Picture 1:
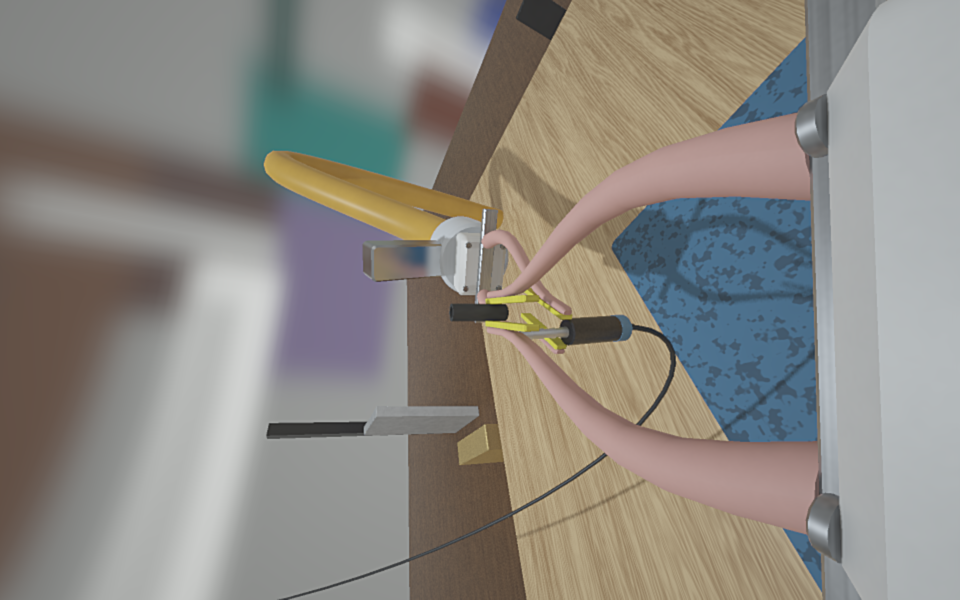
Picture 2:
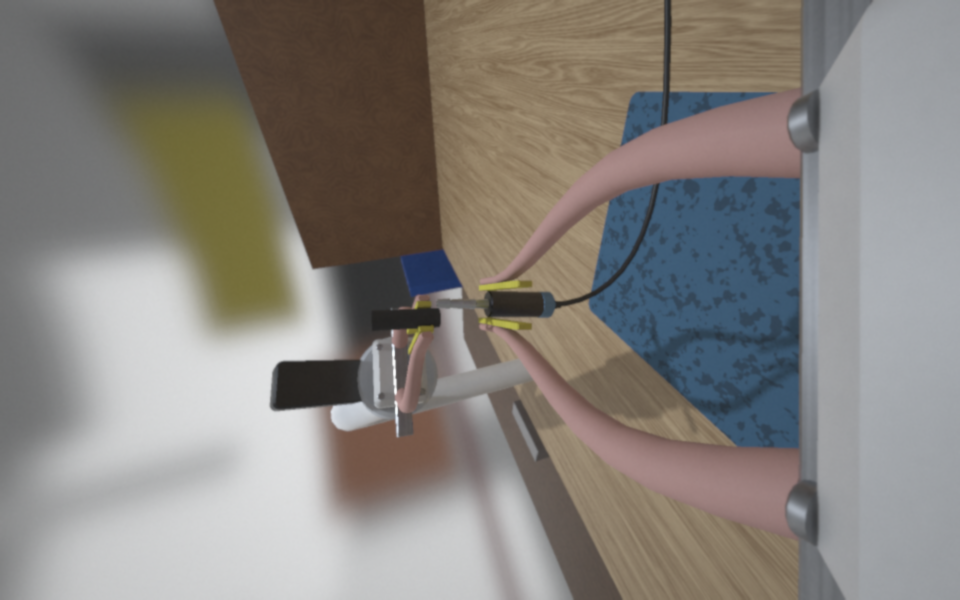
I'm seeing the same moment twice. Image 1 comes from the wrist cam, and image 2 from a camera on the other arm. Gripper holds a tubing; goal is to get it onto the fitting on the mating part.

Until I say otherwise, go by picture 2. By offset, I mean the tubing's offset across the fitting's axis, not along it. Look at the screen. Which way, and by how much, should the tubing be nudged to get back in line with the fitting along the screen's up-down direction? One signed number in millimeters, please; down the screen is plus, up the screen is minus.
-5.8 mm
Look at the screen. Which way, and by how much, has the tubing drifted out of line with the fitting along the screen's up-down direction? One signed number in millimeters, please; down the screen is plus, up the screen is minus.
+5.8 mm
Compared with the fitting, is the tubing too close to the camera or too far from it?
Too close
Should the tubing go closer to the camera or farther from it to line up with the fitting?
Farther
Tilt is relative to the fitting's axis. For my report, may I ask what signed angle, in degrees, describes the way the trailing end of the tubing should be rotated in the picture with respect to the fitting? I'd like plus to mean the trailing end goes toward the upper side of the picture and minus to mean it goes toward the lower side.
+2°
